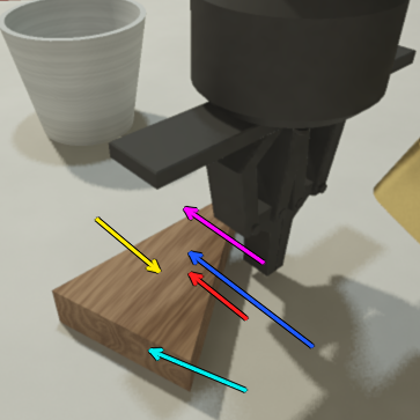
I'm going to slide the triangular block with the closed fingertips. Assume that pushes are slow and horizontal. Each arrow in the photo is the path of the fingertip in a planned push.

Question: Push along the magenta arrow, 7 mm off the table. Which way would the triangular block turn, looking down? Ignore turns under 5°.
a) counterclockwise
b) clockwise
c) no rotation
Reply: a
